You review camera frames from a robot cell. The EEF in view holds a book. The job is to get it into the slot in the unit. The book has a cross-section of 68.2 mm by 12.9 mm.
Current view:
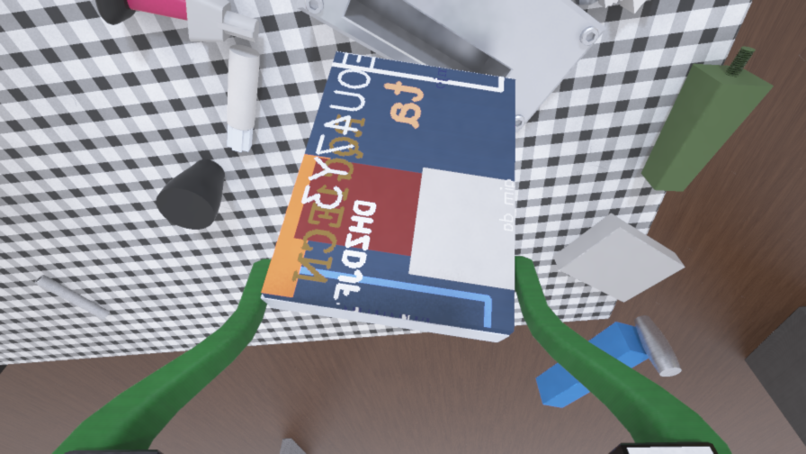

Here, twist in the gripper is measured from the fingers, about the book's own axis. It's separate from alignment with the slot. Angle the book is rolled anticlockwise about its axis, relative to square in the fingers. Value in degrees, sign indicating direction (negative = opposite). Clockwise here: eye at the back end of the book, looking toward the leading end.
-4
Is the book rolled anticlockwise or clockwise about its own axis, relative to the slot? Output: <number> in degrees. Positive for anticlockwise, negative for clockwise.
24
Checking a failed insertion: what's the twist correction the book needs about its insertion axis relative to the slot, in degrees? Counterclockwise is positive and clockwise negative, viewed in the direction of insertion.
-24°
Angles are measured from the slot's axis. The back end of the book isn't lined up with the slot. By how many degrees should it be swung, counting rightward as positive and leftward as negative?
+12°
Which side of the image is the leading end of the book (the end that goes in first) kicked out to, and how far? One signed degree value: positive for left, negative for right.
-12°
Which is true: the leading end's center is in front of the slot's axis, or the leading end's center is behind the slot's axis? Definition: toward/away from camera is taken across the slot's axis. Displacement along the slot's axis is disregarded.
Behind
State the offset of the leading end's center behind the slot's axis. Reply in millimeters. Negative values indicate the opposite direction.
5.7
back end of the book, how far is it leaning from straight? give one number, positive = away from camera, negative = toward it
+18°
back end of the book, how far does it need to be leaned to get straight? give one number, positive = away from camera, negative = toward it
-18°
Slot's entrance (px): (431, 44)
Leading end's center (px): (424, 76)
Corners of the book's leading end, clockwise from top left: (338, 51), (513, 78), (504, 99), (340, 74)
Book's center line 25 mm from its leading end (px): (416, 125)
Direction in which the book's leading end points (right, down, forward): [0.14, -0.89, 0.44]
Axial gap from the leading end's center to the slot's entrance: 16.2 mm
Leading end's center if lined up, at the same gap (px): (434, 59)
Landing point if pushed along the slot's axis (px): (422, 61)
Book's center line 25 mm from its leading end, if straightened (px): (428, 105)
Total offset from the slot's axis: 7.6 mm
